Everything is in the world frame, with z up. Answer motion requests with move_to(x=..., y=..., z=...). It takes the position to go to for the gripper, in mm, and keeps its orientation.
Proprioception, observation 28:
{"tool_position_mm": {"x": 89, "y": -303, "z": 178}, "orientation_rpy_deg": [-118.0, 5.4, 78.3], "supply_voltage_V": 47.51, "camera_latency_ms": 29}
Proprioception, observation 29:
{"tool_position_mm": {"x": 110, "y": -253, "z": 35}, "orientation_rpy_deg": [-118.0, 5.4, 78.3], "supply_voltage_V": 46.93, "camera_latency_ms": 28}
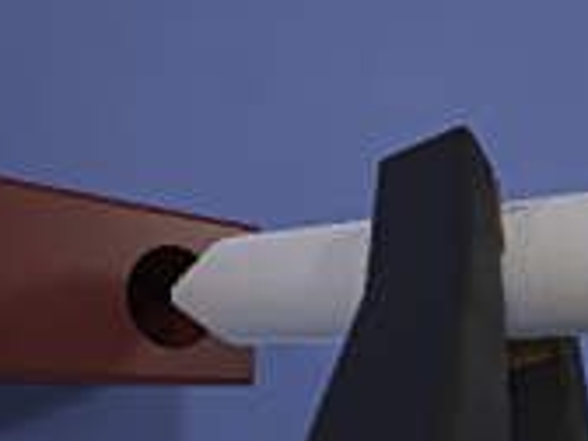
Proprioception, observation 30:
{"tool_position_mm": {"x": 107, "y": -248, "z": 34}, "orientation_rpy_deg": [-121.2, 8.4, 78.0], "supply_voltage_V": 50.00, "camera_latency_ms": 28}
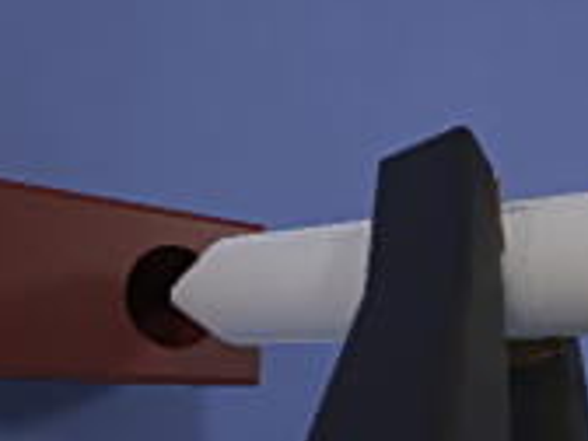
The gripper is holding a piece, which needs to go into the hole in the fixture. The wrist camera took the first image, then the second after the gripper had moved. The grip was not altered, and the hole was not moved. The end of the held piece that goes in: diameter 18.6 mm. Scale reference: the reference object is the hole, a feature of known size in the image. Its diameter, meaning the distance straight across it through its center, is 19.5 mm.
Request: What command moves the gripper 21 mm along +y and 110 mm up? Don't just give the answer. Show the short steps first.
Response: Now at {"x": 107, "y": -248, "z": 34}
Move by {"x": 0, "y": 21, "z": 110}
x: 107 + 0 = 107
y: -248 + 21 = -227
z: 34 + 110 = 144
Final answer: move_to(x=107, y=-227, z=144)

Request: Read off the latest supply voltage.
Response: 50.00 V

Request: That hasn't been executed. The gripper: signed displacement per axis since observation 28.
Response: {"x": 18, "y": 55, "z": -144}
